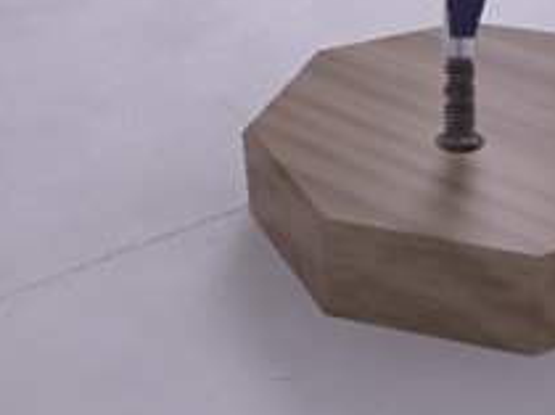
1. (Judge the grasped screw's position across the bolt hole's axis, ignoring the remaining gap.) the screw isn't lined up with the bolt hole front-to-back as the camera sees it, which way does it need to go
back, away from the camera
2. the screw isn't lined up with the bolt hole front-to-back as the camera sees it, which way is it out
forward, toward the camera
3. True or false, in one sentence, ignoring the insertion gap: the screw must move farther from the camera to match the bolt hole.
True, it must move farther from the camera.
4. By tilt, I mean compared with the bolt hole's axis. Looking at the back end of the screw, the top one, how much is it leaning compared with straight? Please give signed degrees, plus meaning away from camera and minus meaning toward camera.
+22°
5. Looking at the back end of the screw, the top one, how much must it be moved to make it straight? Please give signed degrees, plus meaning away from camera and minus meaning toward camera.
-22°
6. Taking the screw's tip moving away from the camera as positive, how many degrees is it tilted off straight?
-22°
